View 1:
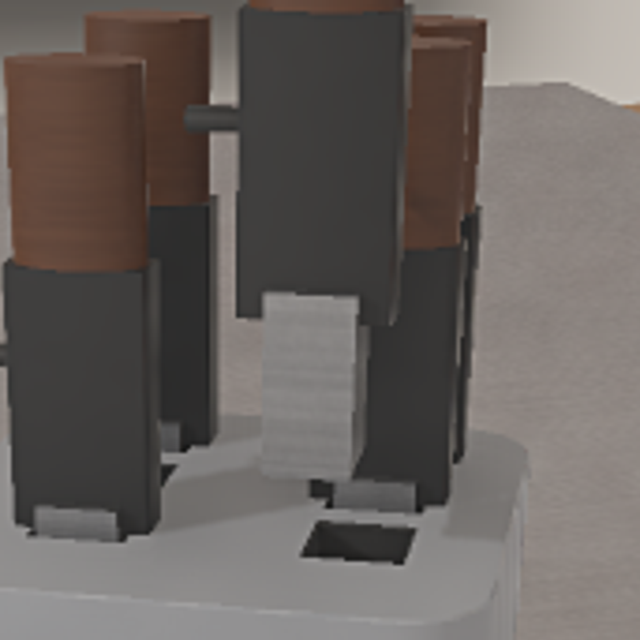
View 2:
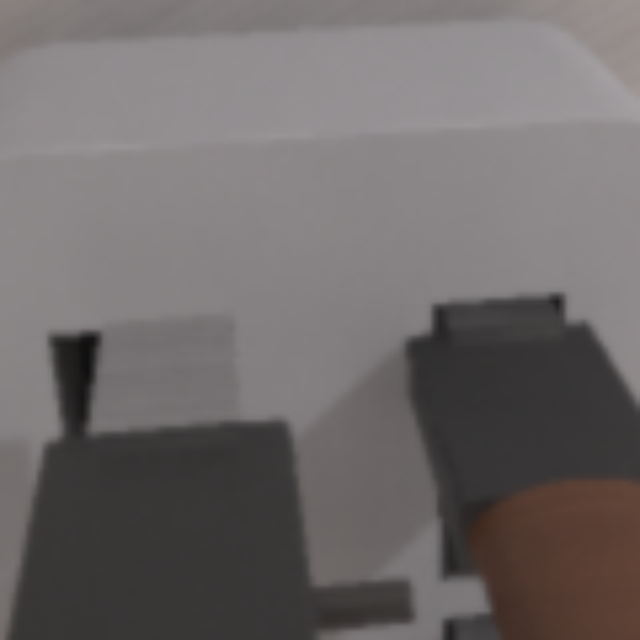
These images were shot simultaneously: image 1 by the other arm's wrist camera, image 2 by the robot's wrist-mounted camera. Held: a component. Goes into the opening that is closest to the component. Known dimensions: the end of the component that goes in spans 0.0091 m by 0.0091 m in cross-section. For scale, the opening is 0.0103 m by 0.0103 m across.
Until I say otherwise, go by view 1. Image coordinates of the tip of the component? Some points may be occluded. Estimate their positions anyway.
(312, 464)
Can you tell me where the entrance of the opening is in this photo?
(359, 542)
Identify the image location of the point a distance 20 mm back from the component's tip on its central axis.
(318, 266)
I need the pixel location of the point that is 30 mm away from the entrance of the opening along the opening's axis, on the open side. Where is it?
(371, 256)
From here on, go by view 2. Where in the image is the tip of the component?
(174, 373)
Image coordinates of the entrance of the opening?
(128, 392)
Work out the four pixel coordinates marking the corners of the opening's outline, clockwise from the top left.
(53, 338), (187, 327), (199, 444), (70, 456)
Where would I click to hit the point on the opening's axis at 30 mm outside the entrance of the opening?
(110, 592)
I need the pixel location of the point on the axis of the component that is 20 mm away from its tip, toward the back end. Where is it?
(171, 505)
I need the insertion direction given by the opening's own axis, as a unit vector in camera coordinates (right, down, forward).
[-0.17, -0.40, 0.90]
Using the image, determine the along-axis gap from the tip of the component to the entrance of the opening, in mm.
10.3 mm
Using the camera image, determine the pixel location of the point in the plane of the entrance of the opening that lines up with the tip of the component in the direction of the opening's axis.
(175, 320)
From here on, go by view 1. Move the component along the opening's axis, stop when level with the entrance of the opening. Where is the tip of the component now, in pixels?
(310, 559)
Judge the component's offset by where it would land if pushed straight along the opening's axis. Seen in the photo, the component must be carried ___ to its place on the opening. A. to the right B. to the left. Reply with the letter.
A
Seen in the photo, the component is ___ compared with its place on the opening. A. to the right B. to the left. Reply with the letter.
B
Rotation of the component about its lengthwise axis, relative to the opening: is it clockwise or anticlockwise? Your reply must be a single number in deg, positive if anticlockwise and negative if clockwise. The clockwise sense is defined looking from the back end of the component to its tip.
0
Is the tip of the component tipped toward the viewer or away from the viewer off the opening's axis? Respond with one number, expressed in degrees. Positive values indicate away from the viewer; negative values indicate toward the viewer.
0
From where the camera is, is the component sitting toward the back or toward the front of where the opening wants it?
front
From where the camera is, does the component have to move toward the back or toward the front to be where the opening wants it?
back
